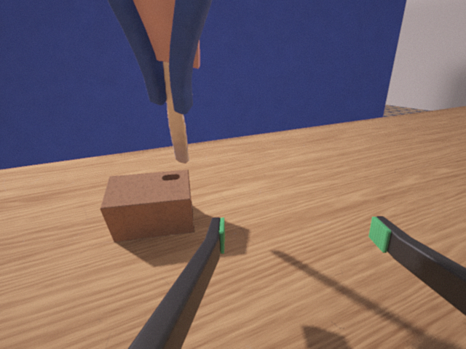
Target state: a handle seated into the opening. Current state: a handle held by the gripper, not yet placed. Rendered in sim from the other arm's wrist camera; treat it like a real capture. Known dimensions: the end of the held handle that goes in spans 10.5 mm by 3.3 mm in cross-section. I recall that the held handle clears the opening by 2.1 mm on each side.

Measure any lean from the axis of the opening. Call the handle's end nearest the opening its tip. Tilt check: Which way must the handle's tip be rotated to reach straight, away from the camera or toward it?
The tip must be rotated 21° toward the camera.
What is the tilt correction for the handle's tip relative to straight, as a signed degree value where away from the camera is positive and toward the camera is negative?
-21°
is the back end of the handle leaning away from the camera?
no
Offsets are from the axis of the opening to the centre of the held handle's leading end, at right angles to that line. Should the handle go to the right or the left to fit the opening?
It should go to the left.
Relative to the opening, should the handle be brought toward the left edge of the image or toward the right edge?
It should be brought toward the left edge.
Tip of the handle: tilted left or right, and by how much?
Right by 2°
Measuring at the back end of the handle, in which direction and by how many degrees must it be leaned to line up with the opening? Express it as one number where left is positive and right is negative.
-2°
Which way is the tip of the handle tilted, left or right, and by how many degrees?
Right, 2 degrees
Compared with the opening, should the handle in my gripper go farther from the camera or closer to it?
It should go farther from the camera.
